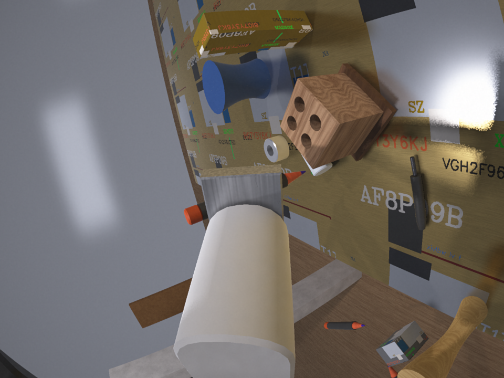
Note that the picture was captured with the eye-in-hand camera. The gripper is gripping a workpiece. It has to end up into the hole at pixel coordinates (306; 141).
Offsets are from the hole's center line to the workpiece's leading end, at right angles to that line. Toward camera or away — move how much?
13.4 mm toward the camera.
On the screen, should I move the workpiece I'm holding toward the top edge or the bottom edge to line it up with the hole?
top
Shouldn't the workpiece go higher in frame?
Yes
